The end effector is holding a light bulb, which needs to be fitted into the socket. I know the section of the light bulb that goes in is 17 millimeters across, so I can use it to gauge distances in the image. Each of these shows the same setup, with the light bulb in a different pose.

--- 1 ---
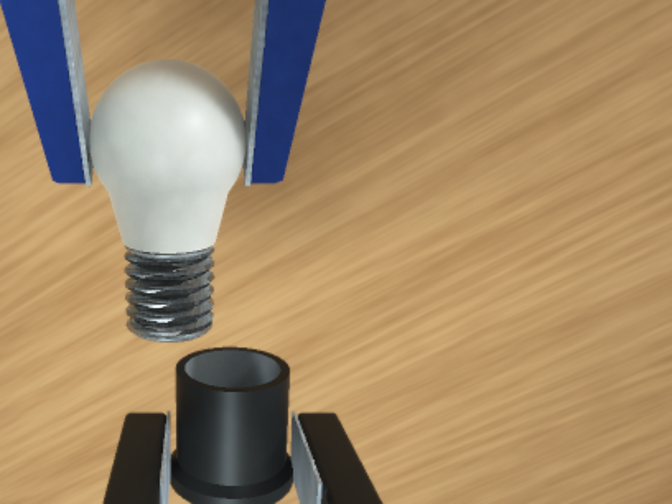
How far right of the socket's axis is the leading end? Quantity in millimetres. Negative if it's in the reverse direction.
-12
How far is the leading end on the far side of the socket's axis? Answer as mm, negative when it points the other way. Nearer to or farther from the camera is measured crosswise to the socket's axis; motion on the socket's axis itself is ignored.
+8
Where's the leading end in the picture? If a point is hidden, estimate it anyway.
[170, 326]
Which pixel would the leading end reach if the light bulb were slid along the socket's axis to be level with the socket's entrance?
[170, 351]

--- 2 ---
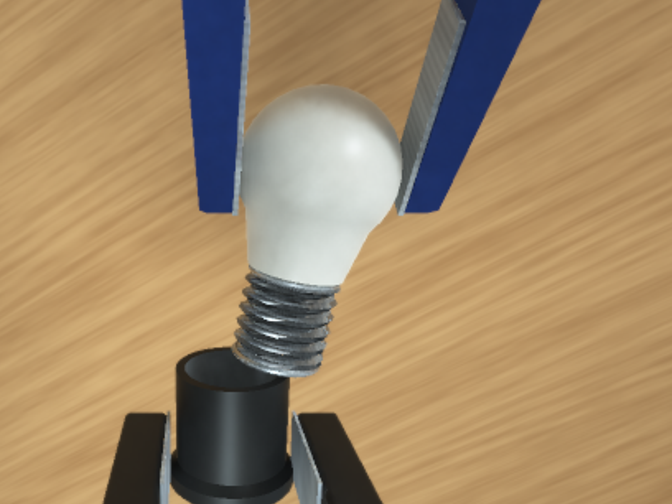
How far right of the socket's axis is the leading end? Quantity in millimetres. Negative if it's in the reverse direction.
+8
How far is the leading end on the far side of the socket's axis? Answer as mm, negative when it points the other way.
+1
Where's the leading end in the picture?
[275, 359]
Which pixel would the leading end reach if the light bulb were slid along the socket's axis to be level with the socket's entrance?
[274, 366]

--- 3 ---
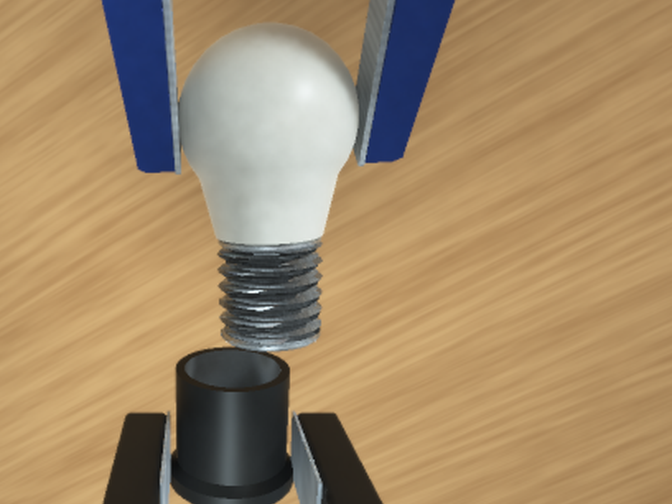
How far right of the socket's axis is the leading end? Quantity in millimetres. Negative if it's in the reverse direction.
+6
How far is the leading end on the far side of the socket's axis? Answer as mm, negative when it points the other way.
-8
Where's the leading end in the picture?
[270, 335]
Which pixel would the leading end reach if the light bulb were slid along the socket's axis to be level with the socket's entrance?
[268, 387]

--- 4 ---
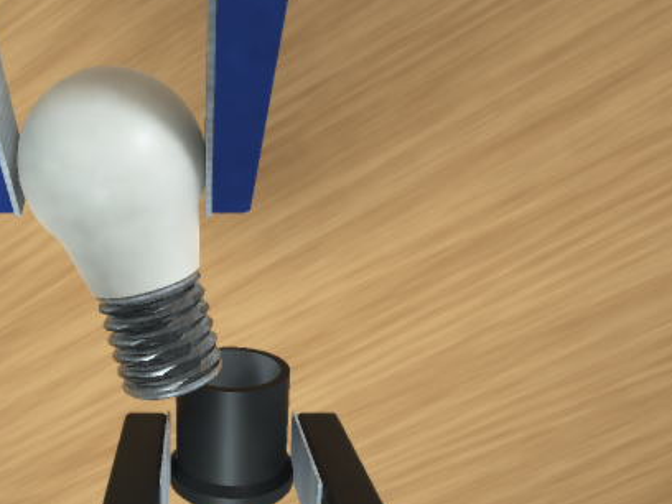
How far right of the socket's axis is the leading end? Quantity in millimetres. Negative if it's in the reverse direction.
-10
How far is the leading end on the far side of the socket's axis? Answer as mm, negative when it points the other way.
-14
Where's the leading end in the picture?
[173, 376]
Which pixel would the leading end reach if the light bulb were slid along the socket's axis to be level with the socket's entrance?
[173, 401]

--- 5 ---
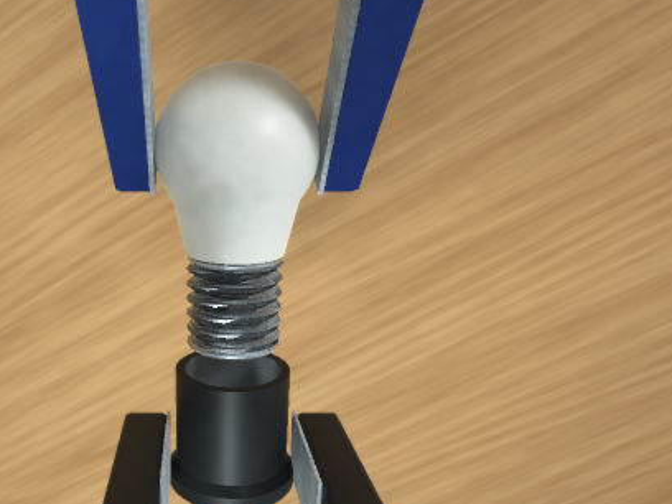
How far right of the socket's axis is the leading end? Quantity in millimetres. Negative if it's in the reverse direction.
0
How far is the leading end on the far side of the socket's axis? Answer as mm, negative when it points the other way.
0
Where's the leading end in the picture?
[233, 344]
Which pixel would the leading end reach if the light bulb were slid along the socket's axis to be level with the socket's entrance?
[232, 367]

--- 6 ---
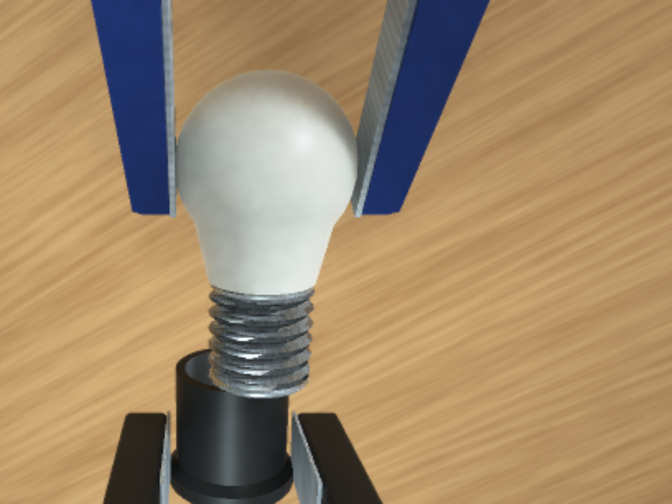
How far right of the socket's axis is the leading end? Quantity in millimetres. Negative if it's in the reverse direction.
+5
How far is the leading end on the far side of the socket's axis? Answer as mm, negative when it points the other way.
-11
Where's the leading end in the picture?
[258, 378]
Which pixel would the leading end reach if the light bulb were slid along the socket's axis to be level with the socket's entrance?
[258, 393]
